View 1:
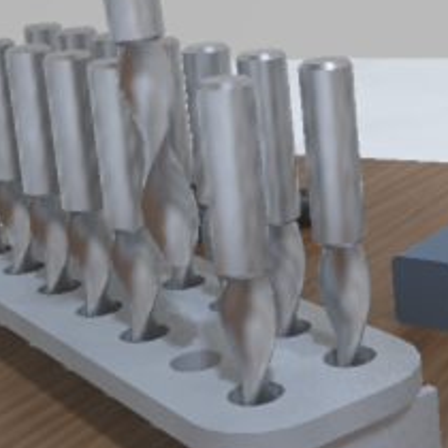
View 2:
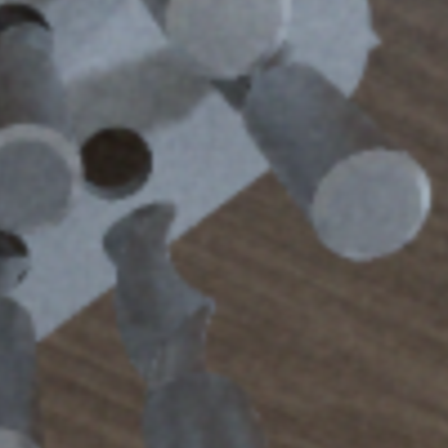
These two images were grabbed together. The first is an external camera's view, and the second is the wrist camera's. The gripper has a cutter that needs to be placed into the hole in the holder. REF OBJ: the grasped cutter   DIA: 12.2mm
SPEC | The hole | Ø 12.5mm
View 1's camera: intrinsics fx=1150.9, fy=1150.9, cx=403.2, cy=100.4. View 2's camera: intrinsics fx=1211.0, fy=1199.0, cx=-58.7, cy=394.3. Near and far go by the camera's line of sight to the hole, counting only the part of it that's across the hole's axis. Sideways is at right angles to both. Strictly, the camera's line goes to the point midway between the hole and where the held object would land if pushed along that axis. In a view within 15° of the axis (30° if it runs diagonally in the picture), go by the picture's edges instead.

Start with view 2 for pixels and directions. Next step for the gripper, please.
Tilt the cutter's rear end 3° closer to the camera, pivoting on its leading end. Move the cutter 0.8 mm left and 1.7 mm closer to the camera. Then slide it straight in.
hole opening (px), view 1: (196, 361)
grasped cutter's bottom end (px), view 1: (177, 259)
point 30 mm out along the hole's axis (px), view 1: (182, 239)
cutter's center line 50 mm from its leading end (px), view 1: (139, 46)
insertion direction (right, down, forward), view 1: [0.07, 0.98, 0.19]
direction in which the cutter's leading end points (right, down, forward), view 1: [0.13, 0.97, 0.20]
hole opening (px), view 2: (114, 164)
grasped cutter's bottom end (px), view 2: (139, 226)
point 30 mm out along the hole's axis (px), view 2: (134, 228)
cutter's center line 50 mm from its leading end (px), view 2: (193, 409)
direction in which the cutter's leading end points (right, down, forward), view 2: [0.02, -0.52, 0.85]
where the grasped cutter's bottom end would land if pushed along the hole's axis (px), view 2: (122, 172)
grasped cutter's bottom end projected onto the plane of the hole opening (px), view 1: (189, 363)
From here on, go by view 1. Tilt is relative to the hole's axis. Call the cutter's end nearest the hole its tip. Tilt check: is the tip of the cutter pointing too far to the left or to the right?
right
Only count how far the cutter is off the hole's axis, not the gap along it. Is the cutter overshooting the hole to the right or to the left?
left
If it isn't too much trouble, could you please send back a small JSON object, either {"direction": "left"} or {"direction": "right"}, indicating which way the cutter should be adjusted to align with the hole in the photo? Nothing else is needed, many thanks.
{"direction": "right"}
